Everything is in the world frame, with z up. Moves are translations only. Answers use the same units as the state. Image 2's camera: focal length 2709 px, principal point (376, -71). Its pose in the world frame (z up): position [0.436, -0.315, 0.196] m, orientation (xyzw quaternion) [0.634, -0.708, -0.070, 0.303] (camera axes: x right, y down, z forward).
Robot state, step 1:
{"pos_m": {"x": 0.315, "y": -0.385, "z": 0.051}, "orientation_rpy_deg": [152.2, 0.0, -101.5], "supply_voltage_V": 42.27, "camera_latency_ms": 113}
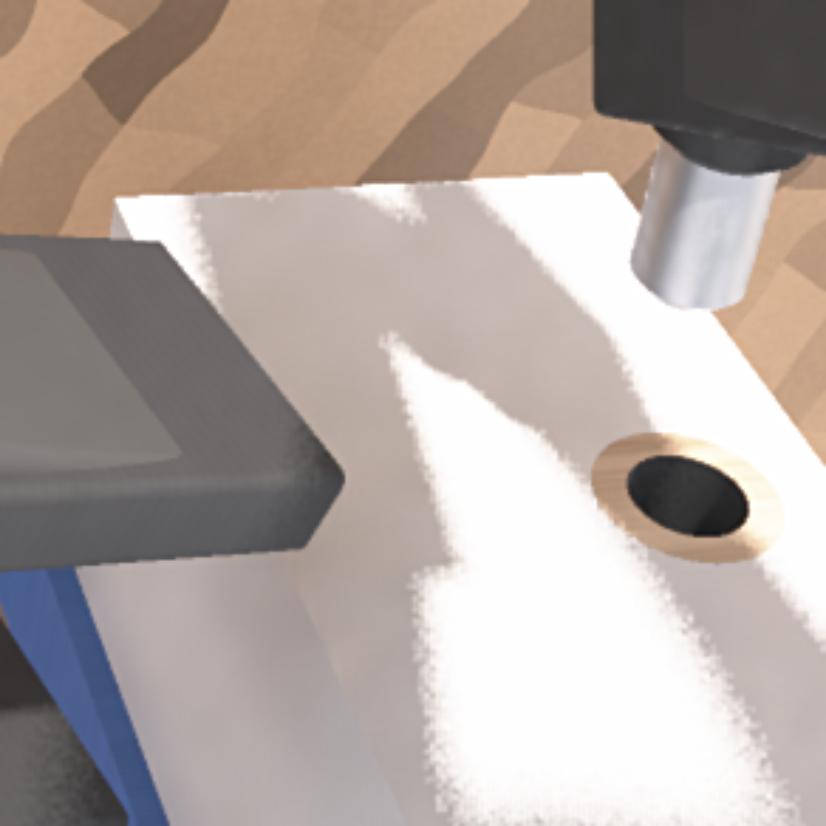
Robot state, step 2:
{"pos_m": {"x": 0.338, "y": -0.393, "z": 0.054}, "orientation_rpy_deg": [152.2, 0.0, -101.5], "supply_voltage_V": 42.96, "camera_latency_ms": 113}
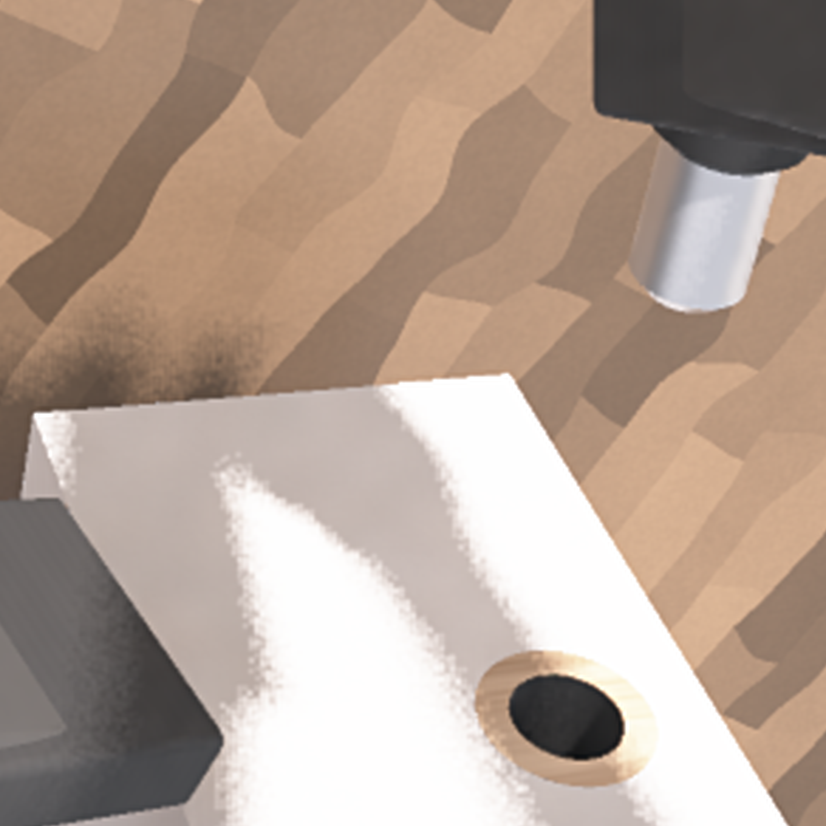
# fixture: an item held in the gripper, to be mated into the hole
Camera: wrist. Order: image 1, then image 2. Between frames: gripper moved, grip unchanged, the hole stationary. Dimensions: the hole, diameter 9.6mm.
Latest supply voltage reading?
42.96 V
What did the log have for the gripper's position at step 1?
{"x": 0.315, "y": -0.385, "z": 0.051}
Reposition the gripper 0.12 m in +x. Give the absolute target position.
{"x": 0.458, "y": -0.393, "z": 0.054}
